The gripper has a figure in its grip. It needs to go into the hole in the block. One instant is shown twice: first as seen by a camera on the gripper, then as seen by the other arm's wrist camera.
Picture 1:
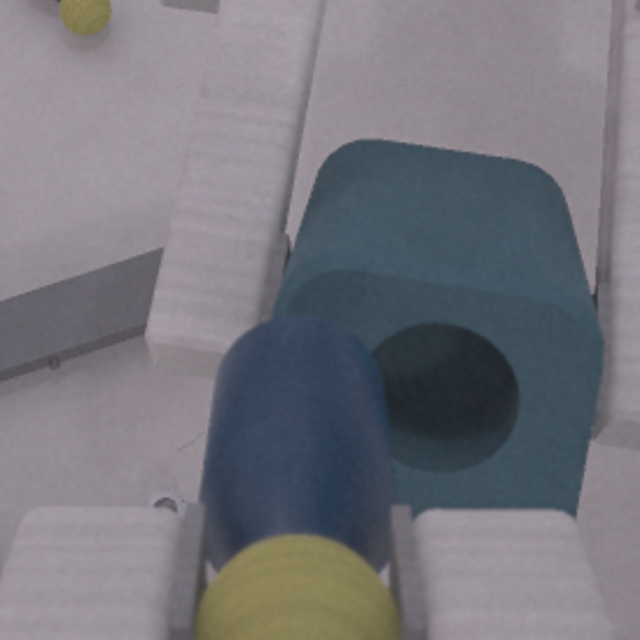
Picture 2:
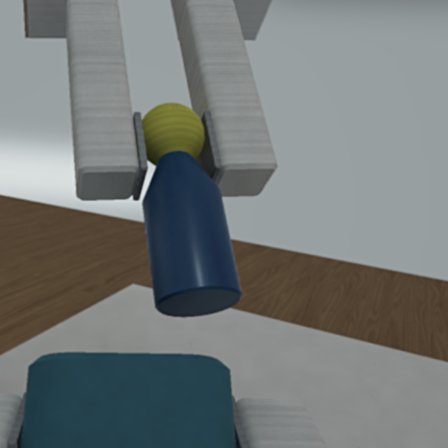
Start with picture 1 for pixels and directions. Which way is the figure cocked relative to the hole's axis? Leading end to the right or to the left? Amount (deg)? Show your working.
Leading end at (298, 392)
30 mm back along its center line: (298, 566)
If it were straight, that would be at (256, 562)
The difference has a component of 41.2 px to the right
At about 12.62 px/mm, that's 41.2 / 12.62 = 3.3 mm
Its tail end leans asin(3.3 / 30) = 6° that way, so its leading end points to the left
So: left, 6 degrees
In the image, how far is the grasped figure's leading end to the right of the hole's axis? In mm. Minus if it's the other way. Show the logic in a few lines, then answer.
Leading end at (298, 392), hole at (437, 398)
Gap along the axis ≈ 12.0 mm
Pushed straight in, it lands at (310, 342)
Its miss has a component of 133.5 px to the left
Scale that way ≈ 9.18 px/mm
Offset = 133.5 / 9.18 = 14.5 mm
So: -14.5
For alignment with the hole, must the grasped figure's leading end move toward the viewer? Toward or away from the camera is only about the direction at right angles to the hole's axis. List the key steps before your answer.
Picture 1: leading end at (298, 392), hole at (437, 398)
Picture 2: leading end at (198, 304), hole at (123, 370)
Let g be the gap along the axis, d the offset away from picture 1's camera, and s the offset to the right in picture 1
s ≈ -14.5 mm
In picture 1 it looks 0.1 mm out along the axis: 0.44 g + 0.89 d + 0.1 s = 0.1
In picture 2 it looks 12.7 mm out along the axis: 0.98 g - 0.22 d = 12.7
Solving: g = 12.0 mm, d = -4.2 mm
So: no
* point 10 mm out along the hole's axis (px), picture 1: (437, 443)
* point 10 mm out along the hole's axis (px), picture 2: (123, 319)
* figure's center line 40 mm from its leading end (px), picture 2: (171, 136)
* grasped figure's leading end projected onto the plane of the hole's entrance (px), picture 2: (202, 366)
